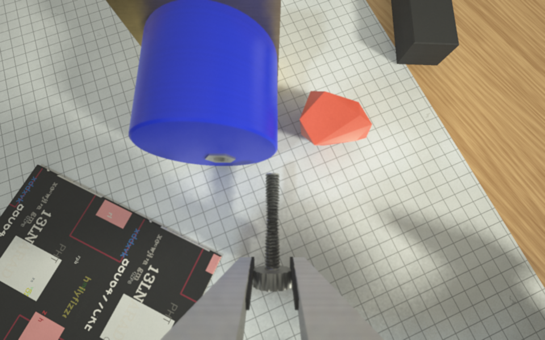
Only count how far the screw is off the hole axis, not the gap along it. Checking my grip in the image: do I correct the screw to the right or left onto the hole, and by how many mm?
Left, 28.5 mm

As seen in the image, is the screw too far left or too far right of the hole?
Too far right

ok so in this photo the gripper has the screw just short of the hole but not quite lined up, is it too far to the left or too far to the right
too far to the right
